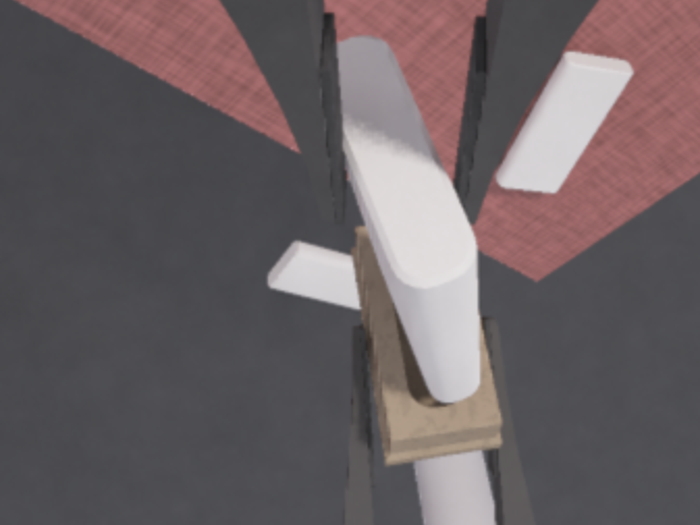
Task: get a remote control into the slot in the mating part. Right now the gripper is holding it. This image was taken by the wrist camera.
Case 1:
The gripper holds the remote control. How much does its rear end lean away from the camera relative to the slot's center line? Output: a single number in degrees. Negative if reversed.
-5
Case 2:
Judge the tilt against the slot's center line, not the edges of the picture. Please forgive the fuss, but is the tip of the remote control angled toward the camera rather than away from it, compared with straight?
No
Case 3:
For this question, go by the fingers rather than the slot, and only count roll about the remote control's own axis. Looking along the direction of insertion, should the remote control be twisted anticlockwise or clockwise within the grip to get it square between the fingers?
clockwise
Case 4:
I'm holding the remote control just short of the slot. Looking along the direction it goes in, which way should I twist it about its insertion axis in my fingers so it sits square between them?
Clockwise
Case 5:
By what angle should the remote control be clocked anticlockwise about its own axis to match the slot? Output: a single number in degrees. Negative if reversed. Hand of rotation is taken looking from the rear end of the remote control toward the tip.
-11
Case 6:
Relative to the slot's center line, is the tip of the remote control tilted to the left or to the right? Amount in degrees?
right, 5°
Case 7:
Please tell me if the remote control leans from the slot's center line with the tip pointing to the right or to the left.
right
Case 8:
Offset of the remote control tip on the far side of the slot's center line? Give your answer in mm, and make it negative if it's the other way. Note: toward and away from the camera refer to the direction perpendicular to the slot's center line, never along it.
-1.6
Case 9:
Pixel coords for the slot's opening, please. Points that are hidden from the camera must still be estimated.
[425, 320]
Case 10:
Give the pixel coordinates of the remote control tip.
[428, 319]
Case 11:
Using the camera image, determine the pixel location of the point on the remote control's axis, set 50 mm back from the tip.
[414, 253]
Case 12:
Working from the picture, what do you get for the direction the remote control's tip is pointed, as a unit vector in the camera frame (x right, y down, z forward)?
[0.11, 0.30, 0.95]
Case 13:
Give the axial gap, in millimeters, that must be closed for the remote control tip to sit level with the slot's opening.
5.9 mm
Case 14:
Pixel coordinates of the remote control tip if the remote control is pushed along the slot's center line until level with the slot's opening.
[428, 327]
